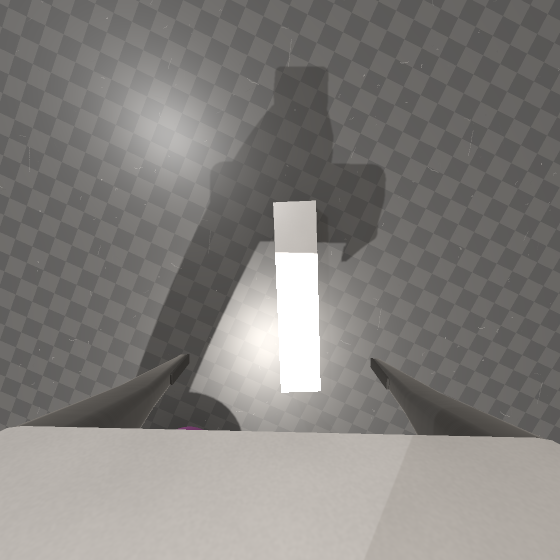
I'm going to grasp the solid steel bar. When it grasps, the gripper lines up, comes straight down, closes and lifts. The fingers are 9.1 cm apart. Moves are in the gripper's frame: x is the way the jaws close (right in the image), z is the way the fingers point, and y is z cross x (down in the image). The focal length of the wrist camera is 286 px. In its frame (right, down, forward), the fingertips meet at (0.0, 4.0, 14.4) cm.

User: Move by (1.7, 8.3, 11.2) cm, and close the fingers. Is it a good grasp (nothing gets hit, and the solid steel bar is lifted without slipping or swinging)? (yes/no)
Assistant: no

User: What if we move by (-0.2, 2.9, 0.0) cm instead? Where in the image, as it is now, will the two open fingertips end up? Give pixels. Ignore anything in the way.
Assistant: (186, 412) and (363, 416)

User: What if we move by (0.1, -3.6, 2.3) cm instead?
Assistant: (204, 281) and (363, 285)
